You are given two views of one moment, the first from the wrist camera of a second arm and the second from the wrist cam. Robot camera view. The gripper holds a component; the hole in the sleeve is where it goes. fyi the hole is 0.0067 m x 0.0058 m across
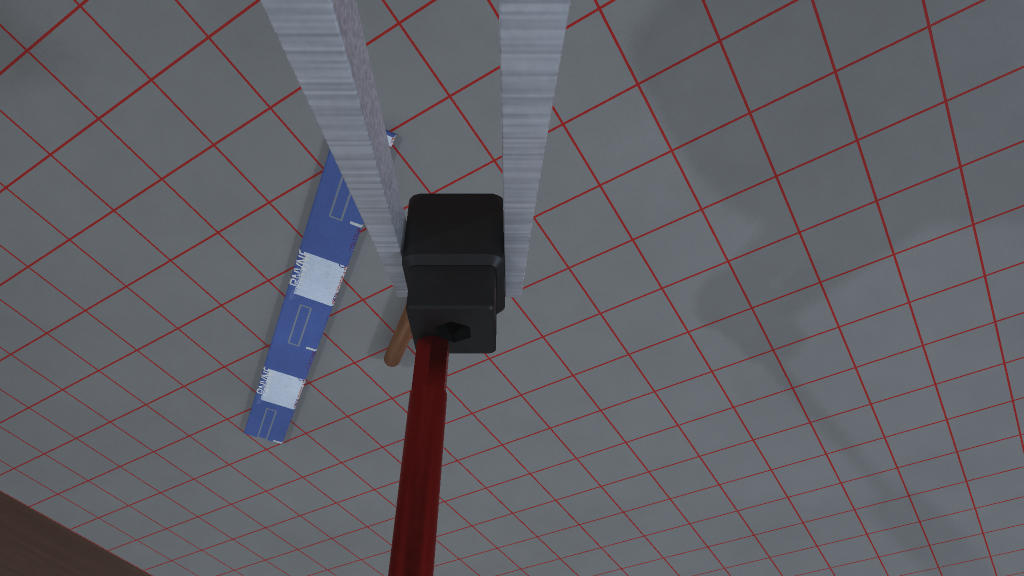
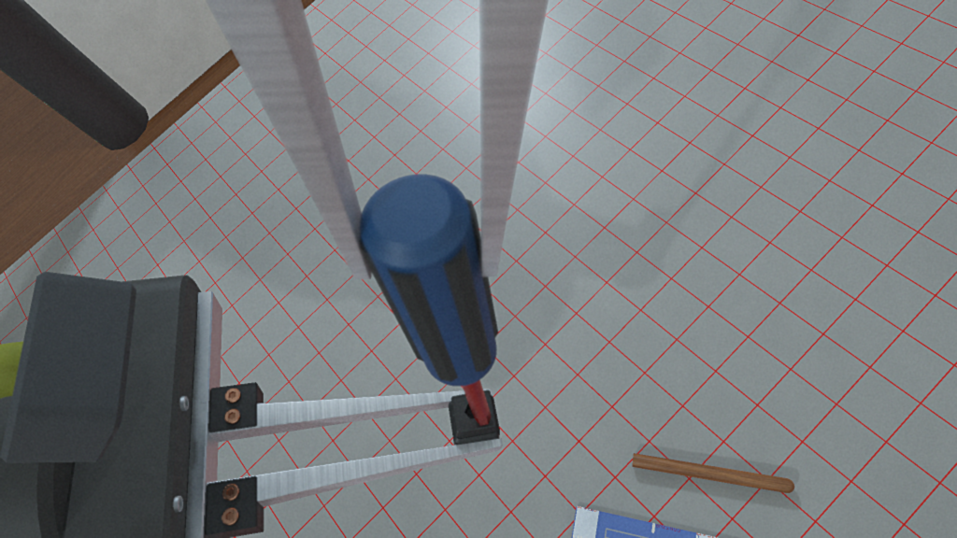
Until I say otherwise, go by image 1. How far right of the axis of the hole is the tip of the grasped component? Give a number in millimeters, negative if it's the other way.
-3.1

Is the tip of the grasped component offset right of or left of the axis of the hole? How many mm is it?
left, 3.1 mm

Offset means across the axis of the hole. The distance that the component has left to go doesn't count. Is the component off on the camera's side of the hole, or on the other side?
the other side

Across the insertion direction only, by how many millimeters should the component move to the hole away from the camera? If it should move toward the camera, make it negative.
-3.4 mm

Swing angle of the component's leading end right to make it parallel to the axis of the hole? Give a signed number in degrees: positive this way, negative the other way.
-1

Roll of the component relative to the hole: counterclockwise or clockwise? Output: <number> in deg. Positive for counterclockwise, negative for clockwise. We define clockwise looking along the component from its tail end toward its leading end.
-1

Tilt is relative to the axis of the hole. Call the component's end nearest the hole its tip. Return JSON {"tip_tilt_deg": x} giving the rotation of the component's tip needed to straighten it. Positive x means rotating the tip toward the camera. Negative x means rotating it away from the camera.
{"tip_tilt_deg": 5}

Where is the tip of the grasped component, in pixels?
(433, 343)

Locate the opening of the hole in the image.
(452, 332)

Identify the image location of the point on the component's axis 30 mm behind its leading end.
(416, 518)

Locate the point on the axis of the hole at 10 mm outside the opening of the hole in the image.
(449, 386)

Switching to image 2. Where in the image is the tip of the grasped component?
(483, 418)

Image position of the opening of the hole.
(473, 410)

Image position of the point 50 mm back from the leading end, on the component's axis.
(467, 372)

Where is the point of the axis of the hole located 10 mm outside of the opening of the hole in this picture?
(473, 402)

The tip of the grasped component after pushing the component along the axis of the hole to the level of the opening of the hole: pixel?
(483, 418)

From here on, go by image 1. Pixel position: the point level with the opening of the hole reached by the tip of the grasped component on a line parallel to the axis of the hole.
(433, 341)
